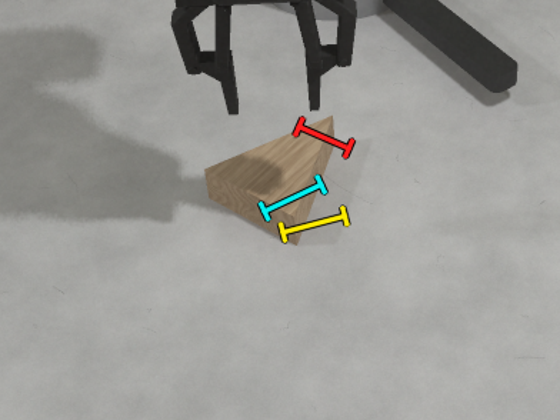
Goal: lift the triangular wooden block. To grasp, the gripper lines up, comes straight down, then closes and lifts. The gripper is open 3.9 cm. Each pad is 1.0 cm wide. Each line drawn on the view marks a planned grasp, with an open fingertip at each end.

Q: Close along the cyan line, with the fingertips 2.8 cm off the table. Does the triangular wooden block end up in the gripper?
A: No
